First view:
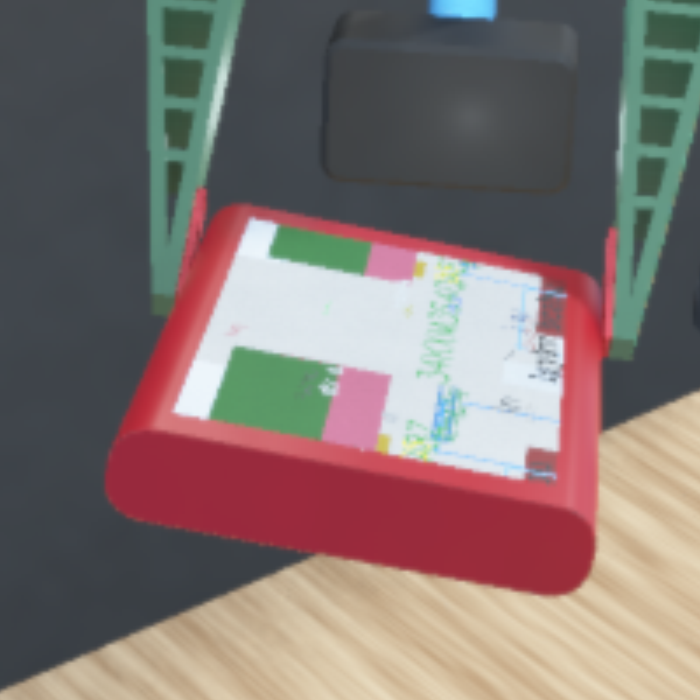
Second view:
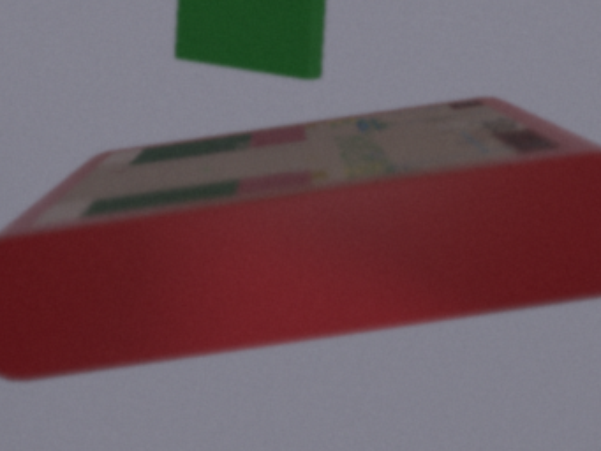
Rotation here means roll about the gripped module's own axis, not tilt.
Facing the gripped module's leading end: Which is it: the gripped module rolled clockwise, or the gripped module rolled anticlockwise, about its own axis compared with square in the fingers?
clockwise
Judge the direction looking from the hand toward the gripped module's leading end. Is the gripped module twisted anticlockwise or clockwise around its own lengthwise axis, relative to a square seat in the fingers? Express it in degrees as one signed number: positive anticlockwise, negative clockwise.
6
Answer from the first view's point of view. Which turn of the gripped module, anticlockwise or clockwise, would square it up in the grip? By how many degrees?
6° anticlockwise
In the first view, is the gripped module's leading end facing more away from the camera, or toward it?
toward
